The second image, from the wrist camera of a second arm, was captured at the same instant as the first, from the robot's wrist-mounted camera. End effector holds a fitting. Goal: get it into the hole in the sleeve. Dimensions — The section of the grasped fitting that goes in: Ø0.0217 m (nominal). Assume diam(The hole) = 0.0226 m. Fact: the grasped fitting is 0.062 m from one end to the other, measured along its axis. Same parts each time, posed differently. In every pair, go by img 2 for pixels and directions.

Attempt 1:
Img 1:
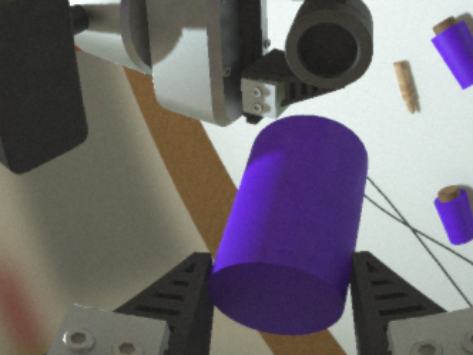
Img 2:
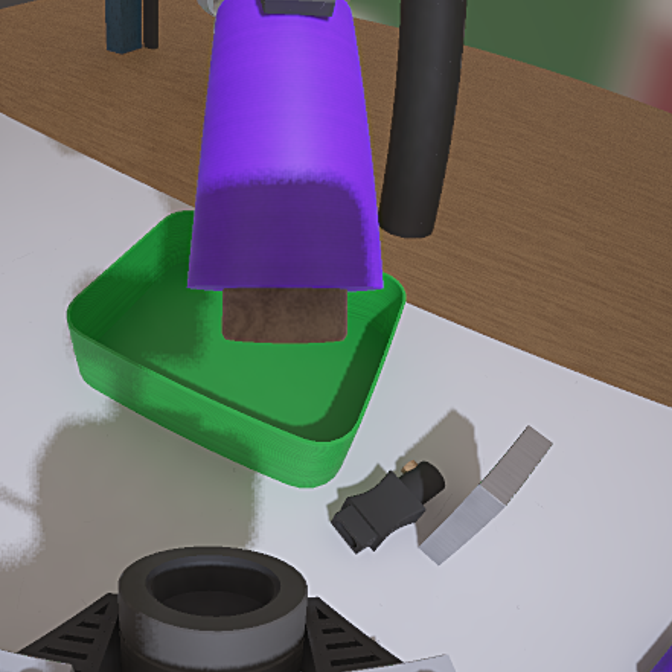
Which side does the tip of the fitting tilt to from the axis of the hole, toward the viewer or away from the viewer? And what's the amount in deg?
0 deg

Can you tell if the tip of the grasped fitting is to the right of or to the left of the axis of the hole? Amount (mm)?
right, 11 mm

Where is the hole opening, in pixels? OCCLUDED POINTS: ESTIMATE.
(213, 582)

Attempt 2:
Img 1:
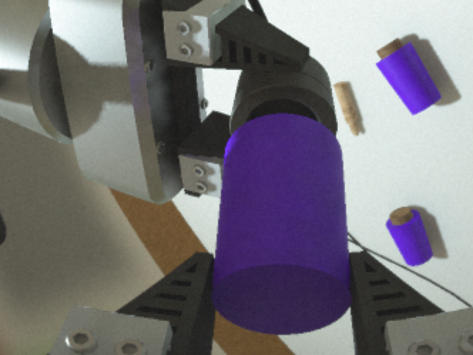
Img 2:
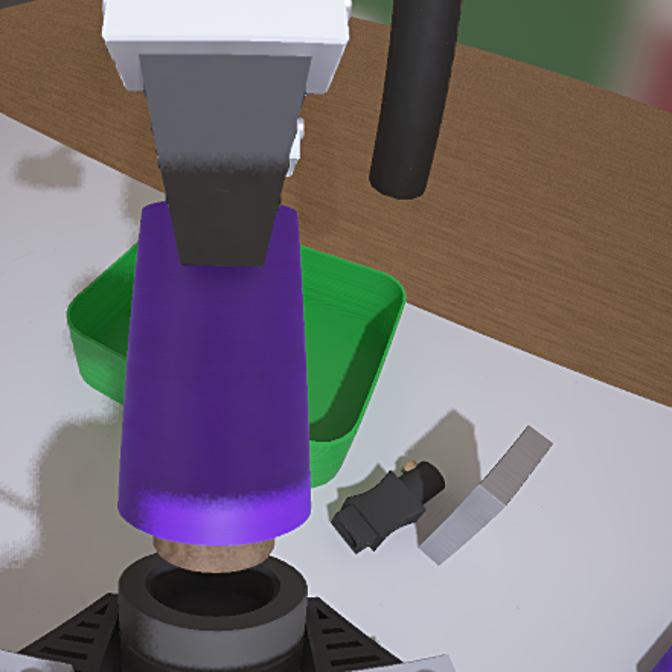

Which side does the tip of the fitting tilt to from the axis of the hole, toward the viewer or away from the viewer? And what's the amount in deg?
0 deg

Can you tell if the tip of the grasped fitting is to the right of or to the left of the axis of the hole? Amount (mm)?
0 mm

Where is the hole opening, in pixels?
(213, 582)

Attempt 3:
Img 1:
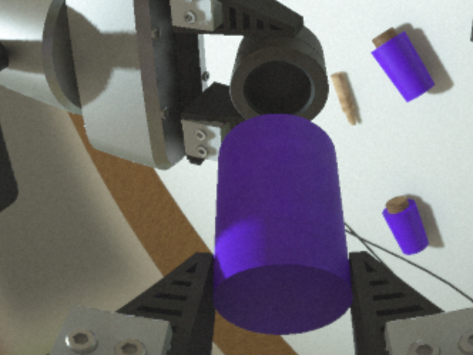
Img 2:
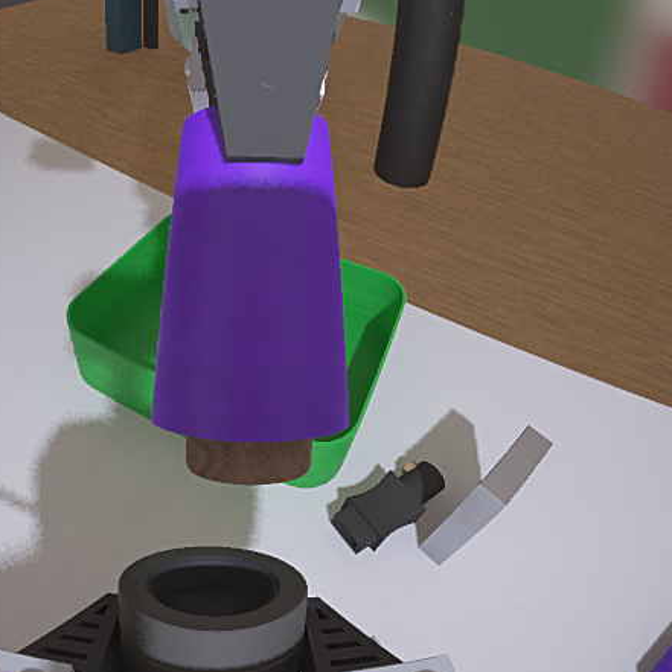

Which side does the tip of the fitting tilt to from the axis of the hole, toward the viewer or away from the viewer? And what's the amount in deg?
toward, 2 deg

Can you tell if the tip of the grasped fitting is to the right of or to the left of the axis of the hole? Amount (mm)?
right, 6 mm

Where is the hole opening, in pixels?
(213, 582)

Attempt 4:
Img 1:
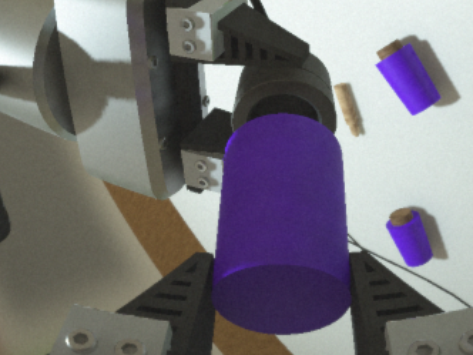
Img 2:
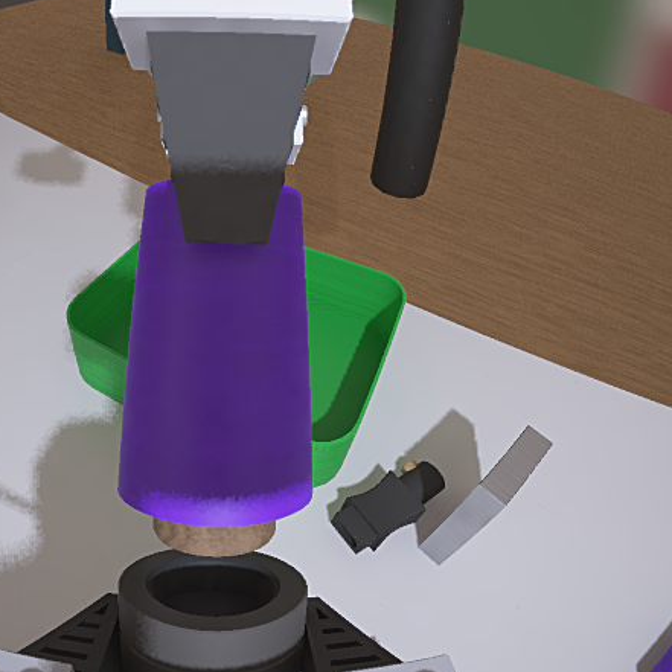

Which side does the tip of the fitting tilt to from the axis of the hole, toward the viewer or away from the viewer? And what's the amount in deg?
0 deg

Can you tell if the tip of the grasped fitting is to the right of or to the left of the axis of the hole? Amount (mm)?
0 mm

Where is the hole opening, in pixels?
(213, 582)

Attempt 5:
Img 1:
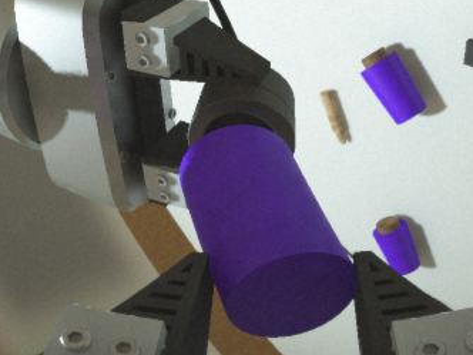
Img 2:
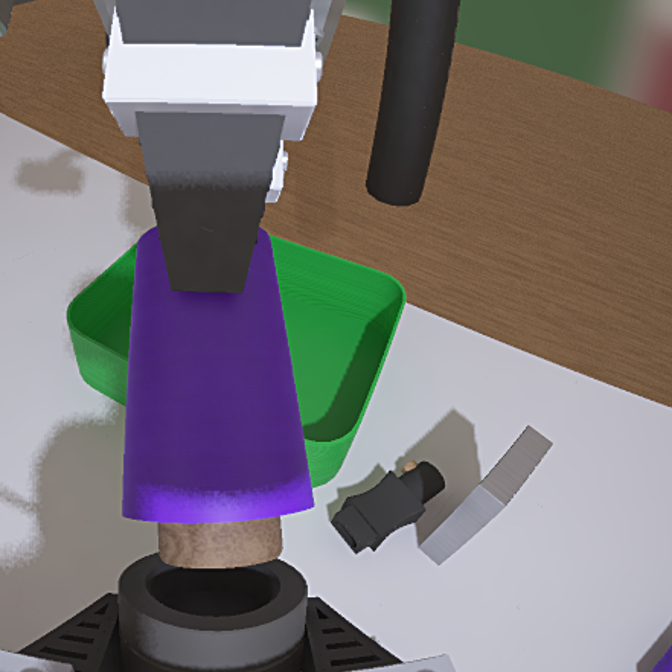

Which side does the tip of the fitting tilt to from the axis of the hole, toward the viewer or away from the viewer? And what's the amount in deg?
toward, 18 deg

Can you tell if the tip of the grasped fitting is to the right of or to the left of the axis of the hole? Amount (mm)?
right, 1 mm

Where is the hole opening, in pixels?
(213, 582)

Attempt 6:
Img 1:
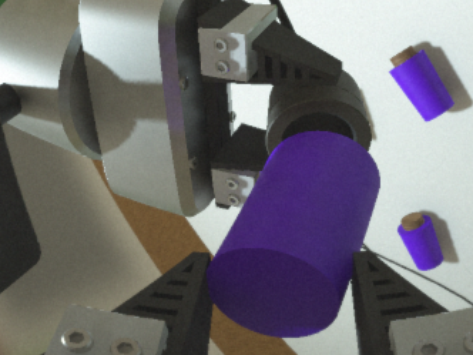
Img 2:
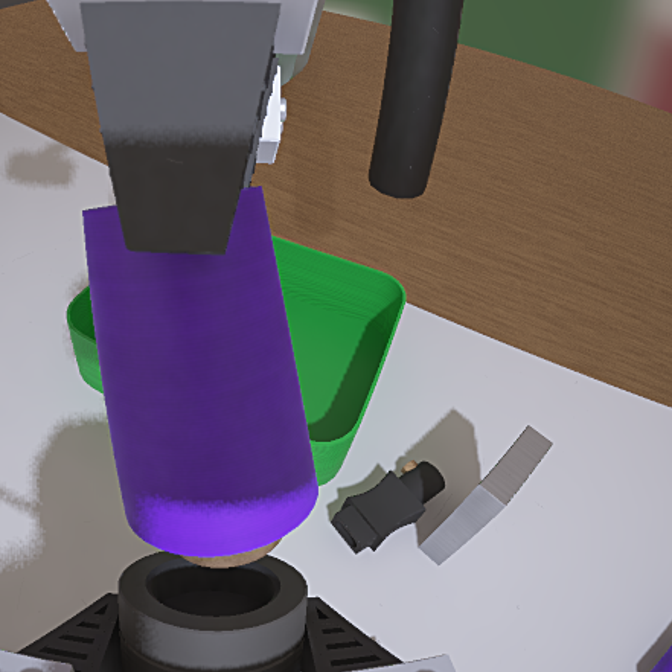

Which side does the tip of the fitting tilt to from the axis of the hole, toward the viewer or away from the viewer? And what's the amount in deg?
away, 14 deg

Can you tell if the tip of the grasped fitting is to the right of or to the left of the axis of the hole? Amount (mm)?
right, 2 mm

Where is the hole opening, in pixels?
(213, 582)
